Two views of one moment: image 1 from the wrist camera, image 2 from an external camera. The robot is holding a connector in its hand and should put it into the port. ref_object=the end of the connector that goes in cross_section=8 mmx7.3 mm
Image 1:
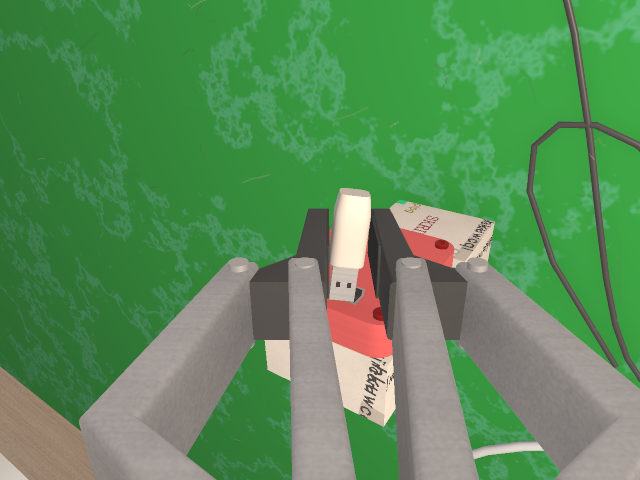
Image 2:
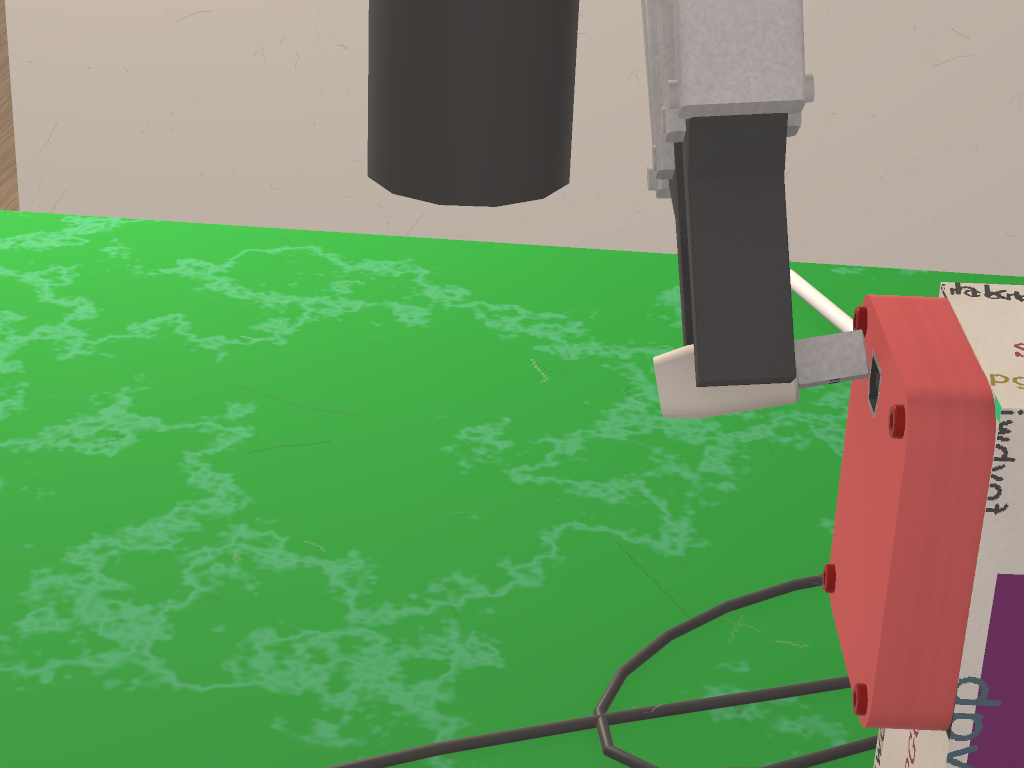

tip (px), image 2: (865, 354)
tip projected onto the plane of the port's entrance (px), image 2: (877, 354)
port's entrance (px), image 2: (874, 385)
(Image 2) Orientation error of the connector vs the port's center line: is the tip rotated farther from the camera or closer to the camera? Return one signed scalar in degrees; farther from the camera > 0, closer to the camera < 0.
-6
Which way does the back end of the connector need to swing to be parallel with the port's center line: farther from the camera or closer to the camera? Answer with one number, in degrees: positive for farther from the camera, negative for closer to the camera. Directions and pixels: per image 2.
-6
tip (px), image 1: (340, 296)
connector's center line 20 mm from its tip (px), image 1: (348, 238)
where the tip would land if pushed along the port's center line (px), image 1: (340, 301)
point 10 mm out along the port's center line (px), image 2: (814, 383)
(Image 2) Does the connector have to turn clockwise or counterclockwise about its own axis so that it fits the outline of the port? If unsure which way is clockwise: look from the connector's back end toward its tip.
clockwise
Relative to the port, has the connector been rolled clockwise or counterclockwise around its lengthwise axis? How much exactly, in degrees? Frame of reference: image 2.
33° counterclockwise
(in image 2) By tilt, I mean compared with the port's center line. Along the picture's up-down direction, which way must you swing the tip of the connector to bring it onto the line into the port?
Downward
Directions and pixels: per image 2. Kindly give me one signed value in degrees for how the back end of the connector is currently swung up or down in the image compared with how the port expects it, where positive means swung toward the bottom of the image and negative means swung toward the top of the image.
+12°
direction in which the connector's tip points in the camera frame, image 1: [-0.11, 0.94, 0.32]
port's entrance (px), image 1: (349, 292)
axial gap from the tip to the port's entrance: 2.1 mm
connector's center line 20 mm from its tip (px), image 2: (746, 373)
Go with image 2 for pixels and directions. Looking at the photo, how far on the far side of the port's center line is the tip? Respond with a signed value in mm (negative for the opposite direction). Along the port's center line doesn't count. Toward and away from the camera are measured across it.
-2.2
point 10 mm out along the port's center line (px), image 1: (349, 268)
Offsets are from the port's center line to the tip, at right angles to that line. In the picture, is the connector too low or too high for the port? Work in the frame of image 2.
It's too high in the picture.
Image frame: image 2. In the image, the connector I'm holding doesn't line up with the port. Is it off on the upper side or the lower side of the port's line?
upper
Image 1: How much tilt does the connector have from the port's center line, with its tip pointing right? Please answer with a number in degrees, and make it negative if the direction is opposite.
-7
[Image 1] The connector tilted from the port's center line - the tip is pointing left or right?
left
